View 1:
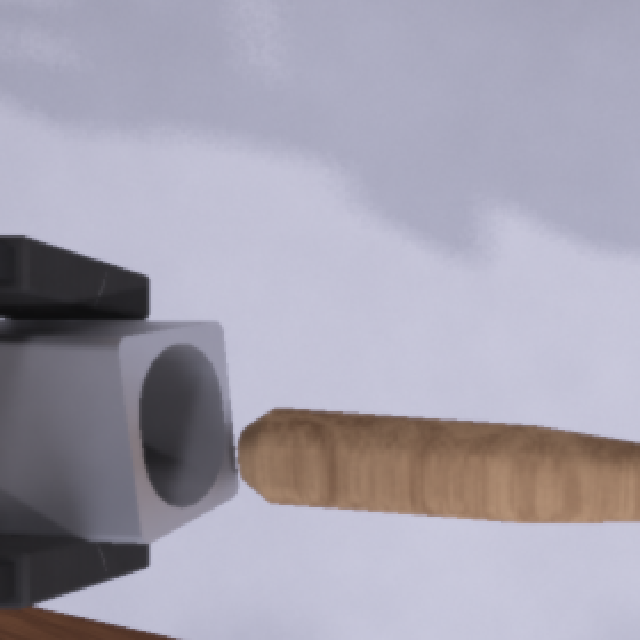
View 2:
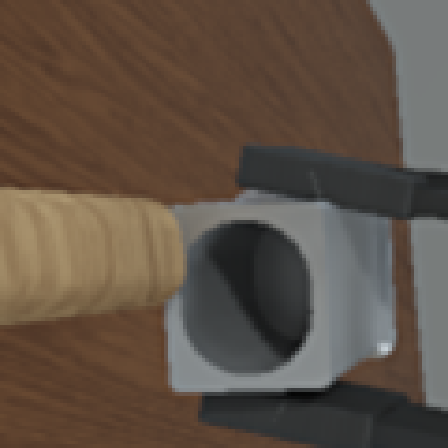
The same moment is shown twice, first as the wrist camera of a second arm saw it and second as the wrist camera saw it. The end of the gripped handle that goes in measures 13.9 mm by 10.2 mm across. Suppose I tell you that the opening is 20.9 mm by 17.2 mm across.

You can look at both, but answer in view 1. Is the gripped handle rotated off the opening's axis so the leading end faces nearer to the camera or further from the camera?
nearer

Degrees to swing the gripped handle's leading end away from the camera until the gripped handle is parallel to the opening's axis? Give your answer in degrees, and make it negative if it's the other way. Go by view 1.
3

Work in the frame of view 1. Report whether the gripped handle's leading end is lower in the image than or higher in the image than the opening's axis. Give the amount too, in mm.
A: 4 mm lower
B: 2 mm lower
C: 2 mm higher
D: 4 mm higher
A

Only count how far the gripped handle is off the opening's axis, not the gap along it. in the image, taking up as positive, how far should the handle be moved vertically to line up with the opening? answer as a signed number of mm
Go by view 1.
+4 mm

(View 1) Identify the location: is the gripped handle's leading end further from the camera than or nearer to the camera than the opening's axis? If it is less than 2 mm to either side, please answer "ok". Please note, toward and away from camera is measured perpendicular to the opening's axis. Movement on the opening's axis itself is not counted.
further

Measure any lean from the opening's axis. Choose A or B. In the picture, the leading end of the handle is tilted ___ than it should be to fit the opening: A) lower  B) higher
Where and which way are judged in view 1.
B

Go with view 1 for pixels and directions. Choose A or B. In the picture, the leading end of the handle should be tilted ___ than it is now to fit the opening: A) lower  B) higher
A

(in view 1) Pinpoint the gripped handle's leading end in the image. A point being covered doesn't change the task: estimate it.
(248, 454)

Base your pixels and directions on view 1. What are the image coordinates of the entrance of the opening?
(185, 425)

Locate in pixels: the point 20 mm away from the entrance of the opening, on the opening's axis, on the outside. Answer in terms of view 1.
(336, 430)

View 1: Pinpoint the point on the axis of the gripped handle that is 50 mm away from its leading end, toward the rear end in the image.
(601, 480)

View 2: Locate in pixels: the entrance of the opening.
(246, 298)

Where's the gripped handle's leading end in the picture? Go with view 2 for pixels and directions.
(155, 252)

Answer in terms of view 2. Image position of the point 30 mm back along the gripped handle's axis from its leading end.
(44, 255)

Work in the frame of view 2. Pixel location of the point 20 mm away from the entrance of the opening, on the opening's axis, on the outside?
(197, 314)

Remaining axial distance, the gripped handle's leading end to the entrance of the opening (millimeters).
2 mm

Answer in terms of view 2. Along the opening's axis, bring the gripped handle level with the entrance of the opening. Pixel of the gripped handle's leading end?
(160, 251)

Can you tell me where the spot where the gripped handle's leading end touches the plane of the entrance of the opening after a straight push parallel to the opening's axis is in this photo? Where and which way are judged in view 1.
(236, 453)

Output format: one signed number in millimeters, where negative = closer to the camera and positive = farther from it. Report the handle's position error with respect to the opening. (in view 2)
9

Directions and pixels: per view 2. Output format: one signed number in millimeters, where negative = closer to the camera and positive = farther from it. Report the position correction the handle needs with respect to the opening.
-9
